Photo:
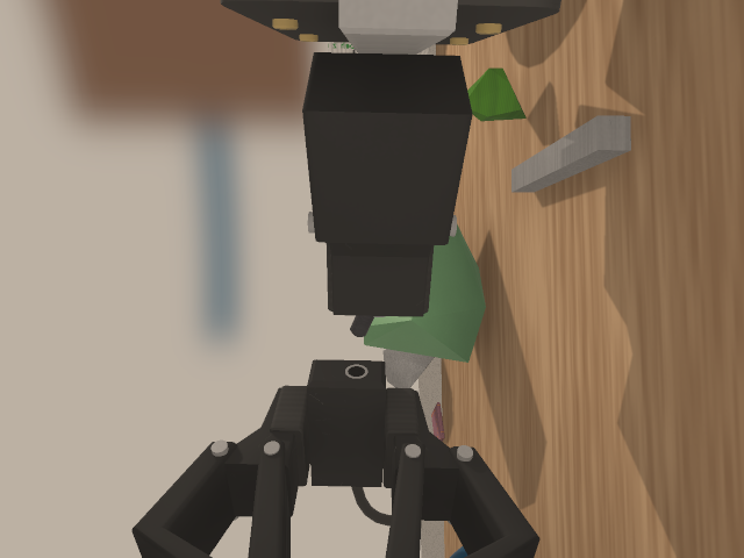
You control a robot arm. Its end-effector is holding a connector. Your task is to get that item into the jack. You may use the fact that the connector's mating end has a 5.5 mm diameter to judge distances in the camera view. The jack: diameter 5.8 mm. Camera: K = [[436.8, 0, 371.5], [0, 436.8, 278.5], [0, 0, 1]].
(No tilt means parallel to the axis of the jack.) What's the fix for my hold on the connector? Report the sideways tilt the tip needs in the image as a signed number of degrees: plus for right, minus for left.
21.1°

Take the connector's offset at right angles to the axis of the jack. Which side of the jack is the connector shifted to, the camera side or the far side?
The camera side, 1.2 mm.

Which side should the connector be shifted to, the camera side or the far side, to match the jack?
The far side, 1.2 mm.
